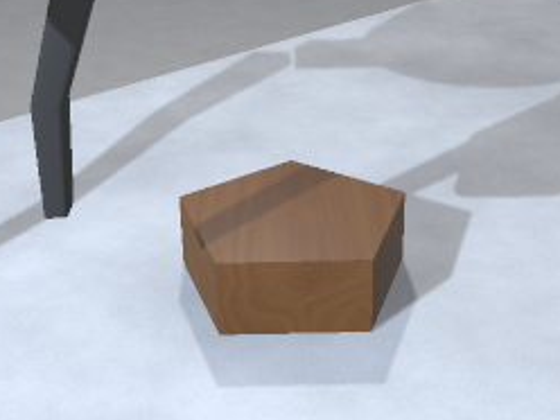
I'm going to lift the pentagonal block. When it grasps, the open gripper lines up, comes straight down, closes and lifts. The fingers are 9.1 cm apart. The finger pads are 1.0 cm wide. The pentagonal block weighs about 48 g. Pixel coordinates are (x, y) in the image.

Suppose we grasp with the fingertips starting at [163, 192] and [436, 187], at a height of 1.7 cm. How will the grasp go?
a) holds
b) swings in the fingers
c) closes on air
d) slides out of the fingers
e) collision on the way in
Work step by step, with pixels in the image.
Way in: clear.
The fingers overlap it by 0.7 cm from their tips.
They meet a corner or a slope.
That's too steep for friction to hold.
Answer: d
